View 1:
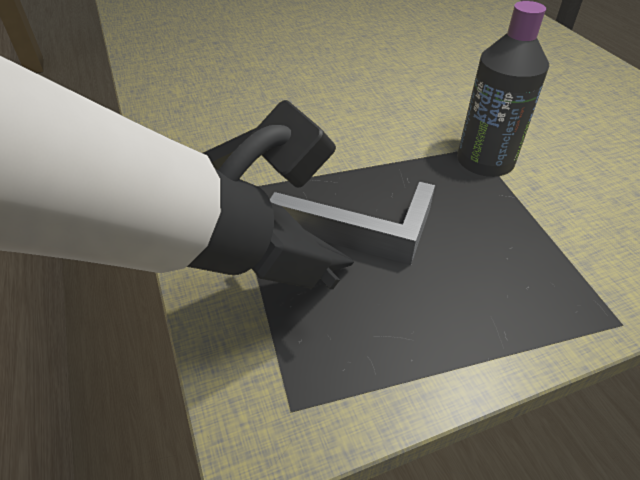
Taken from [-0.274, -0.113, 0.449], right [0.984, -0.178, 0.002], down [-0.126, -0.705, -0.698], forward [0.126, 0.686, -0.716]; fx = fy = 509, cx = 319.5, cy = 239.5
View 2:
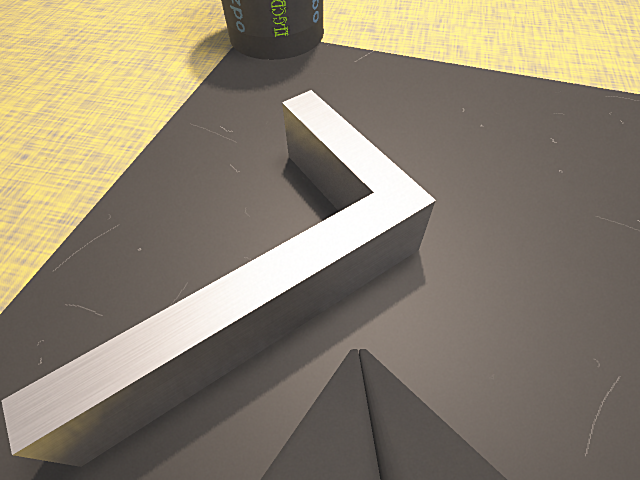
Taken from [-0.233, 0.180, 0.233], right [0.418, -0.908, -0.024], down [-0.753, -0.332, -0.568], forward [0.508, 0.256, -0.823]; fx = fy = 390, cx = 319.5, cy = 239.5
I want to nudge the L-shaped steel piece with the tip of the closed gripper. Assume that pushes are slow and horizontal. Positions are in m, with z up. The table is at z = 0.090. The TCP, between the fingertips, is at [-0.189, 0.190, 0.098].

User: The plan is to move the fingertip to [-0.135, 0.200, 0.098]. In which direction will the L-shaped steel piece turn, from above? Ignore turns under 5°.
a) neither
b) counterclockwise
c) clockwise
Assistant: b

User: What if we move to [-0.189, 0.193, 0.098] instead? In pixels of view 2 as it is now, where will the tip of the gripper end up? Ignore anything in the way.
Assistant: [348, 349]
